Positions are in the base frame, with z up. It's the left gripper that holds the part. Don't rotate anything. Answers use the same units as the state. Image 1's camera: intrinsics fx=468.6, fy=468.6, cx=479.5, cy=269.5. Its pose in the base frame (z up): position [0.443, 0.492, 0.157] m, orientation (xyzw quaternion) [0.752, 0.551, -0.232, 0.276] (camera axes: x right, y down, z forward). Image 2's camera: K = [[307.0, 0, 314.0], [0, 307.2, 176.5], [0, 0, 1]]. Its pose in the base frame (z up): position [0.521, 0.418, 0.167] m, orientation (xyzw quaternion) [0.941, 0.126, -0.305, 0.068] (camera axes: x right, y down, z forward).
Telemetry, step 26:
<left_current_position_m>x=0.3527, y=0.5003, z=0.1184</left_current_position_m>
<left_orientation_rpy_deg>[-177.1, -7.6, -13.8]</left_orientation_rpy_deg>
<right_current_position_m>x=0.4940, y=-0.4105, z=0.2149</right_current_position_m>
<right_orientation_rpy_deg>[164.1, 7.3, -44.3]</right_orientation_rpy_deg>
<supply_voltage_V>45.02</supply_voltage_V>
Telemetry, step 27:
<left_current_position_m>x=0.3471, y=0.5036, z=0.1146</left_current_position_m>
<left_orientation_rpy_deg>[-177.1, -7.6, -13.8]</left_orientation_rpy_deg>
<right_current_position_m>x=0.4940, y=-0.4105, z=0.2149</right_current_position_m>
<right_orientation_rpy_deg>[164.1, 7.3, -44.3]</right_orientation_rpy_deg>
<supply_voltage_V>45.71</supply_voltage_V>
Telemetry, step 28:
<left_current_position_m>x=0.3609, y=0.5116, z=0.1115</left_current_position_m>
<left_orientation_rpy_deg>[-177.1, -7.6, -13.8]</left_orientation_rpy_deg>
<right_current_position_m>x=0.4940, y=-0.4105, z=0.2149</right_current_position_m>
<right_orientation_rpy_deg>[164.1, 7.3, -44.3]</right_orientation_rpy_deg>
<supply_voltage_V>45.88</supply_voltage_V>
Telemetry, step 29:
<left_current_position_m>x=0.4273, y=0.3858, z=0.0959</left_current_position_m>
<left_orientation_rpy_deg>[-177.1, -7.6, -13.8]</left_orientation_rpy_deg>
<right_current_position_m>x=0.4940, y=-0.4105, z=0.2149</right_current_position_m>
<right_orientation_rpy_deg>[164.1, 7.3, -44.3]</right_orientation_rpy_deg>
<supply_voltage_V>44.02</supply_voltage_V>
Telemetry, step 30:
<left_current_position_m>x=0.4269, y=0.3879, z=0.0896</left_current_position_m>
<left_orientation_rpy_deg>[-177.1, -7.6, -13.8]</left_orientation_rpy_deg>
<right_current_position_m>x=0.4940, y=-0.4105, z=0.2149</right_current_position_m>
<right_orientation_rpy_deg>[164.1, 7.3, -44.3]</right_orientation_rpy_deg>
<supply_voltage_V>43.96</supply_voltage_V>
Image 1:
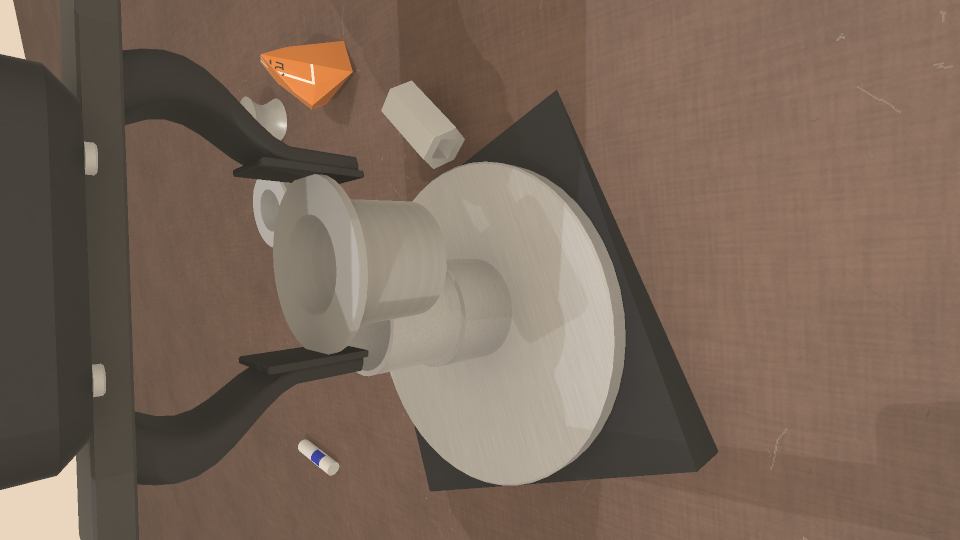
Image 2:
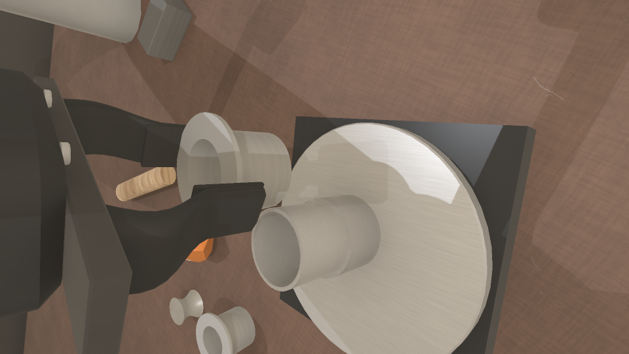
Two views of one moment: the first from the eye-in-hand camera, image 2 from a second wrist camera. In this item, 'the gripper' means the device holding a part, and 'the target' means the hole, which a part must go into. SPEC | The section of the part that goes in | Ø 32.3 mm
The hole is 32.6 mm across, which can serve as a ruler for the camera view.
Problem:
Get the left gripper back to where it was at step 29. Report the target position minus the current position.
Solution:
x=0.0004, y=-0.0021, z=0.0063
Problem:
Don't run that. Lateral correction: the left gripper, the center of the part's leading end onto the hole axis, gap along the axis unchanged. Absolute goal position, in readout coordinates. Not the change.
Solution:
x=0.4397, y=0.3556, z=0.0908
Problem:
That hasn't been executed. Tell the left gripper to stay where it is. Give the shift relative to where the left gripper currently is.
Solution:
x=0.0000, y=0.0000, z=0.0000
